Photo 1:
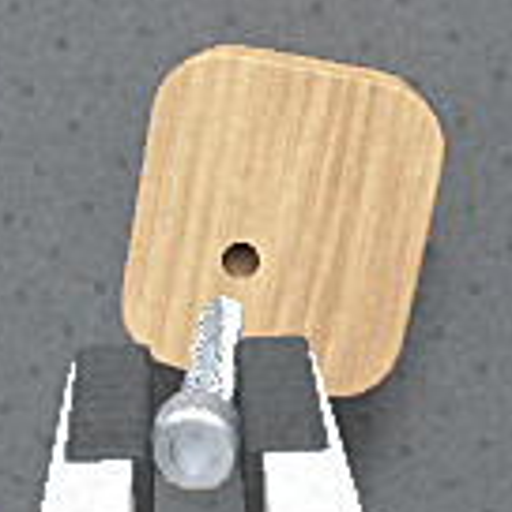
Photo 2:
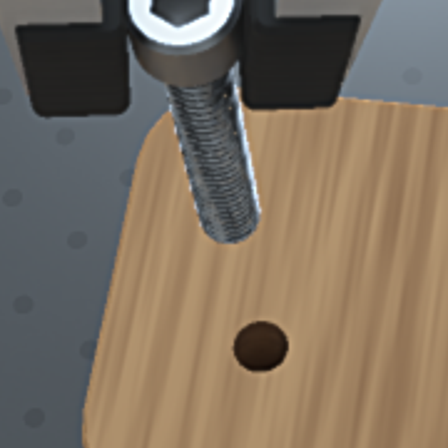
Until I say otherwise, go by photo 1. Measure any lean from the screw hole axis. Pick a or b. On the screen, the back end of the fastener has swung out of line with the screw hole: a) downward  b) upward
a
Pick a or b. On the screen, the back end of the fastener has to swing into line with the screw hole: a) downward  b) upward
b
